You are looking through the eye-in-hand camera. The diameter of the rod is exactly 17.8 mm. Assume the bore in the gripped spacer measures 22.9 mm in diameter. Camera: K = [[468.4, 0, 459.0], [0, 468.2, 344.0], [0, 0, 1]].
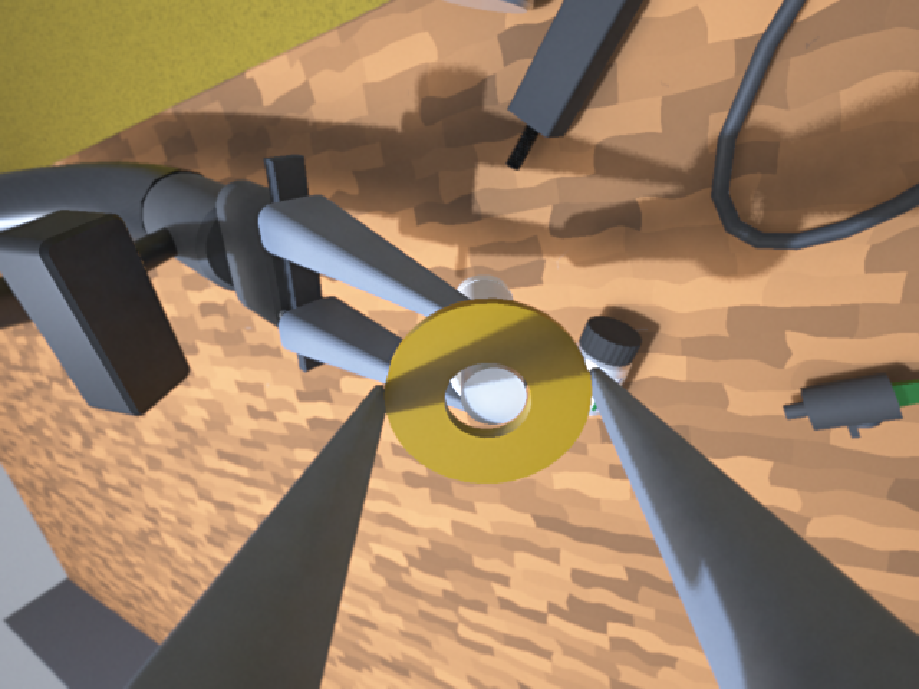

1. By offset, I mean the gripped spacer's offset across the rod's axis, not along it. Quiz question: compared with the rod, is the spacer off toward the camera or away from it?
Toward it
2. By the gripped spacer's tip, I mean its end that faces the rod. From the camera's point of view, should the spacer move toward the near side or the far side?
Toward the far side.
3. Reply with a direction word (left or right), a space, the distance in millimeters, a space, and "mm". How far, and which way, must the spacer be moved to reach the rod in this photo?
right 1.6 mm
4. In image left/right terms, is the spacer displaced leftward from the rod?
Yes
